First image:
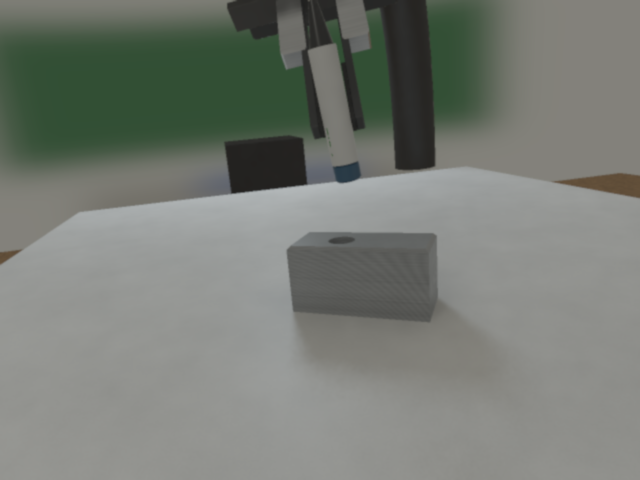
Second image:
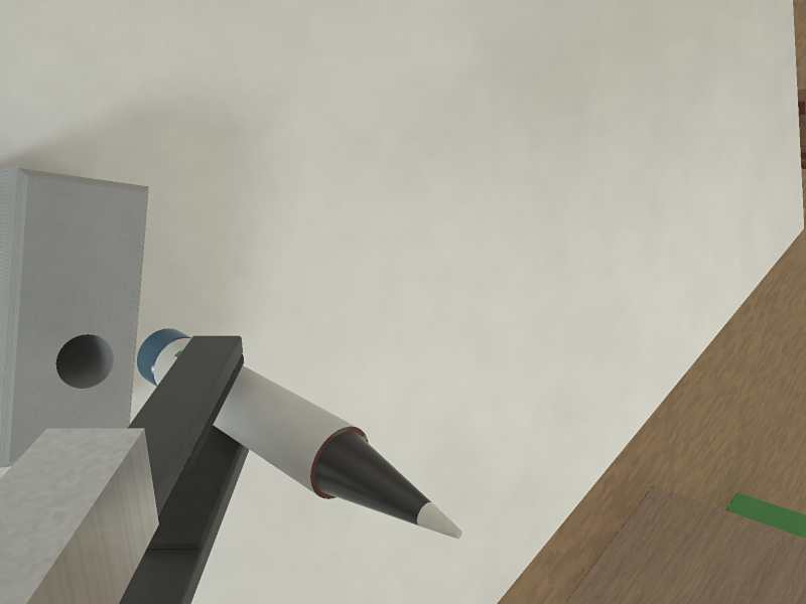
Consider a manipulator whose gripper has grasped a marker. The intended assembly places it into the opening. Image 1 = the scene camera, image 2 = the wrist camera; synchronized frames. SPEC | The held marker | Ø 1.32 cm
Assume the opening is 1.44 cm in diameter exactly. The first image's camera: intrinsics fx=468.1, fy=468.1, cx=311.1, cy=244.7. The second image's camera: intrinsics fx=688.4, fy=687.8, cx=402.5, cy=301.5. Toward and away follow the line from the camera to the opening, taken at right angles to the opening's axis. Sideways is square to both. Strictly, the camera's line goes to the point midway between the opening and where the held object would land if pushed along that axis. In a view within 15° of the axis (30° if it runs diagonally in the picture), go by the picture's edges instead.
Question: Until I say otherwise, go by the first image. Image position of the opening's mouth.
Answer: [341, 240]
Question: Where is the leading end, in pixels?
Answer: [348, 180]
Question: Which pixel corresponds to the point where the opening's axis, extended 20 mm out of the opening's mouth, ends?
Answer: [338, 203]
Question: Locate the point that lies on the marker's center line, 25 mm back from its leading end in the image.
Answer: [338, 129]
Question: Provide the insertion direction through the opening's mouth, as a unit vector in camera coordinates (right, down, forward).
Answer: [0.09, 0.96, 0.27]
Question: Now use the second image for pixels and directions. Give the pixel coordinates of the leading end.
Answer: [162, 354]
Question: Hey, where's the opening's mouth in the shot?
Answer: [85, 361]
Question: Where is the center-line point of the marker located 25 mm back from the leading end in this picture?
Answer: [221, 390]
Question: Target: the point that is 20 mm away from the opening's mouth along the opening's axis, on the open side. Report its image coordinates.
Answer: [113, 378]
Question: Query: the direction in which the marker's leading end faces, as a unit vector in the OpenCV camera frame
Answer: [-0.72, -0.25, 0.65]
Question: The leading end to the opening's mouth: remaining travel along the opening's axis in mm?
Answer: 33.0 mm
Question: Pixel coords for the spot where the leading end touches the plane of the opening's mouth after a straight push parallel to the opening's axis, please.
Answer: [110, 331]
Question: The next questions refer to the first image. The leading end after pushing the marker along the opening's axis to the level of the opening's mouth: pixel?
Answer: [353, 243]
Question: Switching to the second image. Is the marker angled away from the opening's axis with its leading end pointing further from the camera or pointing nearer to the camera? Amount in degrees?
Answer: 7° nearer
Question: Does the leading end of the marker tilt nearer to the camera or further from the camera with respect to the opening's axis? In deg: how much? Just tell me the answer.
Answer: 7° nearer
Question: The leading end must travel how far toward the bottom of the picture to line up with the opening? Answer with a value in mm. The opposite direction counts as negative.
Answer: +9.8
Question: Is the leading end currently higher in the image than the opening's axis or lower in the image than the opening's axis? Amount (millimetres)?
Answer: 9.8 mm higher
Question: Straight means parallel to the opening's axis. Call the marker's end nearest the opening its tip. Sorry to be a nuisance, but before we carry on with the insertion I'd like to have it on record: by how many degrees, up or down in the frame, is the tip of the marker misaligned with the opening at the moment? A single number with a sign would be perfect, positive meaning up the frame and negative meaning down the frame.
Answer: +3°
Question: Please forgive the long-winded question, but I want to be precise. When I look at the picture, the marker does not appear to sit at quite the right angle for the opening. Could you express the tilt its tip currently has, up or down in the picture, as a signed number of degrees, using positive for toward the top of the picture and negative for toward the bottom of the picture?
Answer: +3°
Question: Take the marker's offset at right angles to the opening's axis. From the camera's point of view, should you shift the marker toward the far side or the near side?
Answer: The near side
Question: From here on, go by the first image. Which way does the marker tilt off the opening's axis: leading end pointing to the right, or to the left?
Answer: right
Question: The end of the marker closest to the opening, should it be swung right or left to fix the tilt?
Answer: It should be swung left.
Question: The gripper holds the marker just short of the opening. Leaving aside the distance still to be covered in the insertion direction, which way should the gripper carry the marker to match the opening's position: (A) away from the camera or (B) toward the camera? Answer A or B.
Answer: A
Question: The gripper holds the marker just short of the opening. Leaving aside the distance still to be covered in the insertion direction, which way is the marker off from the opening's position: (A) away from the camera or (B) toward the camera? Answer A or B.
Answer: B
